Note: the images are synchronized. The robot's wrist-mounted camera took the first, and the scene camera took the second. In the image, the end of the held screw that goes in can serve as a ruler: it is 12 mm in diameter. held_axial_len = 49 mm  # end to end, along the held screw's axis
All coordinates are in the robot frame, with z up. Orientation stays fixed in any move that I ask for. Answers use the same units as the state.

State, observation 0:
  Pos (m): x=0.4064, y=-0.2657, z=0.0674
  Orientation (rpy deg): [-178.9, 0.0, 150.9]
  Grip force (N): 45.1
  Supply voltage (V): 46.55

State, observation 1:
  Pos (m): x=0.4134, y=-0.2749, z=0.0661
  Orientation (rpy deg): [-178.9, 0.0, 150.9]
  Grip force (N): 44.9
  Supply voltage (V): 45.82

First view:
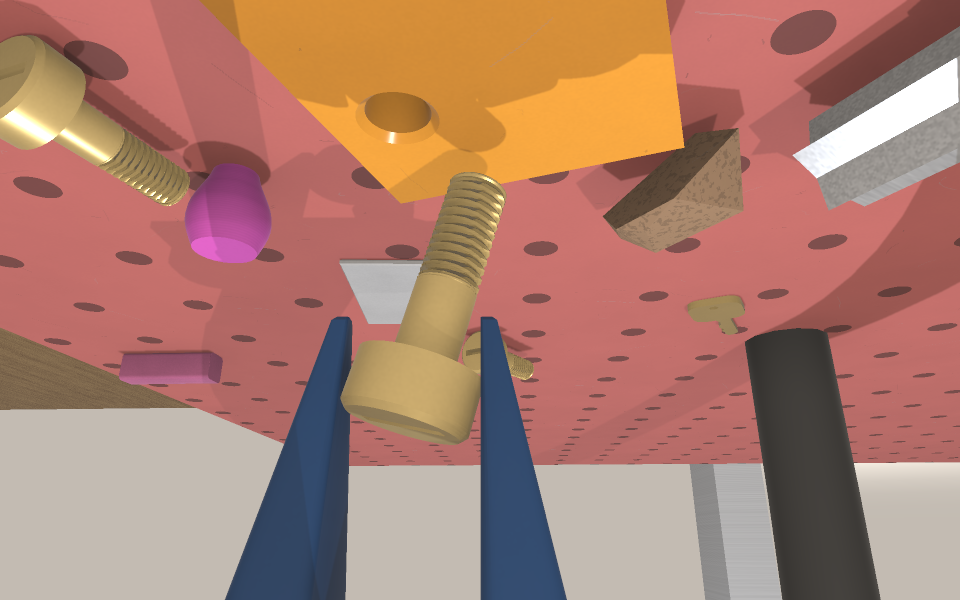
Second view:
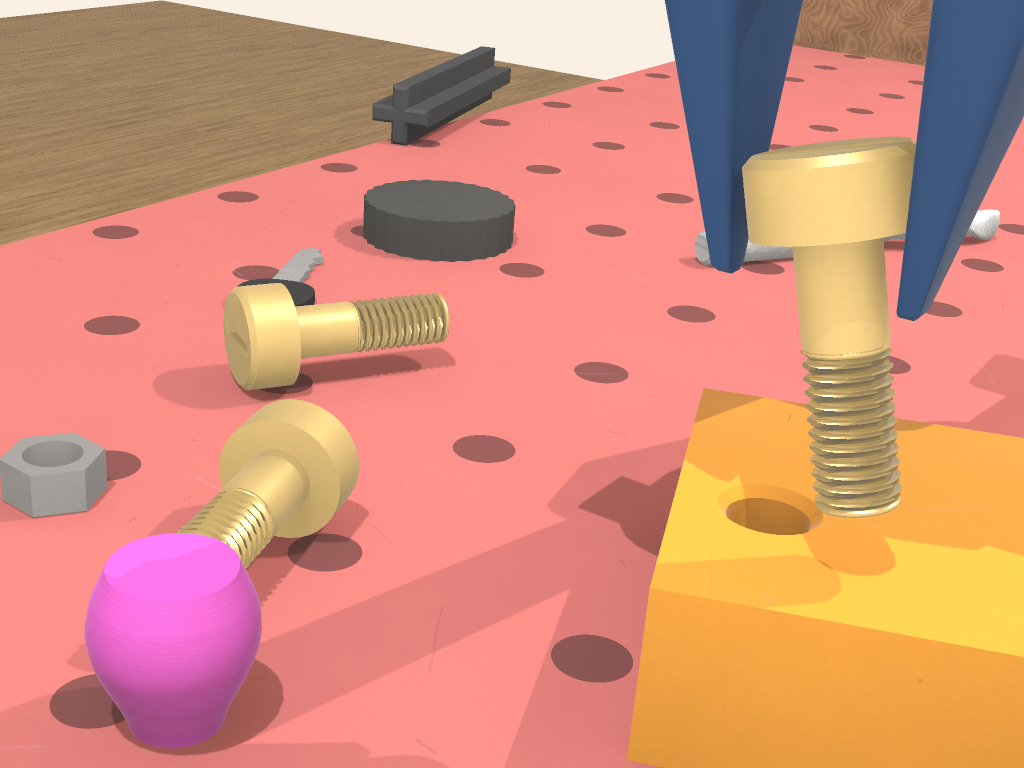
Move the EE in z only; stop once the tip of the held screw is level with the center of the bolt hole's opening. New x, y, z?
x=0.4134, y=-0.2749, z=0.0562

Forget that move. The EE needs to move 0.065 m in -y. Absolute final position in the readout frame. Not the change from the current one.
x=0.4134, y=-0.3399, z=0.0661

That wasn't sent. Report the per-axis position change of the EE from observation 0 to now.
x=0.0070, y=-0.0092, z=-0.0013
